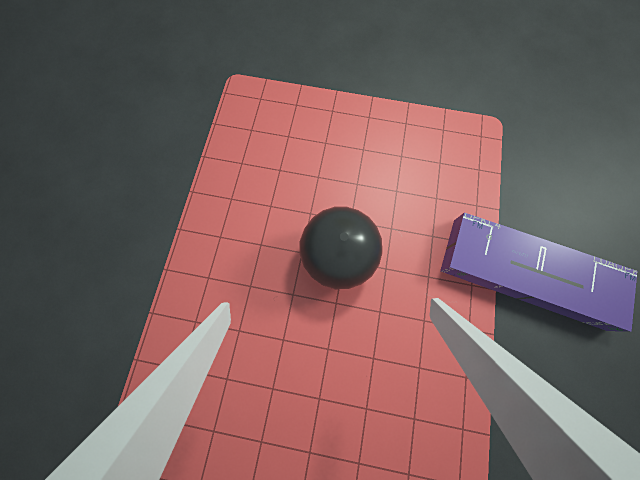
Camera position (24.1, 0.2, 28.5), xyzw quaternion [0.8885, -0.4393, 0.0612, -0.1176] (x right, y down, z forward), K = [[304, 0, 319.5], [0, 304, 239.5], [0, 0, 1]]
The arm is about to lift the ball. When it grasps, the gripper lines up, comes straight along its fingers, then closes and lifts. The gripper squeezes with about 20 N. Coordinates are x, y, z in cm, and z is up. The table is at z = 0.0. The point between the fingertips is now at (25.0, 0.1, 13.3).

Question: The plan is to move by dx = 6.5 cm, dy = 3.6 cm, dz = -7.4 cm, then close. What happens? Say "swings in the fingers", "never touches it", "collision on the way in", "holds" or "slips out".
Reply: slips out

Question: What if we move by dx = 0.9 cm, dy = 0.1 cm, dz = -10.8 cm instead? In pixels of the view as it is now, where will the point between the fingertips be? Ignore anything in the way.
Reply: (331, 305)

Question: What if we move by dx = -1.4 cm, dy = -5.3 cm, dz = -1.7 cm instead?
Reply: (396, 397)

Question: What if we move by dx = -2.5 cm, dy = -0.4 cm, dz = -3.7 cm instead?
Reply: (308, 351)

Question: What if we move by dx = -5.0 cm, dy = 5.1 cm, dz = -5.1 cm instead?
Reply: (217, 327)

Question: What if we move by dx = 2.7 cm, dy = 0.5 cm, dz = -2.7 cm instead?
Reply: (348, 269)

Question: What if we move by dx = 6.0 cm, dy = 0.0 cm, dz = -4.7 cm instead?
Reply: (380, 240)

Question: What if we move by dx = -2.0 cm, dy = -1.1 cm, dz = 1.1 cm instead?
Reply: (325, 361)
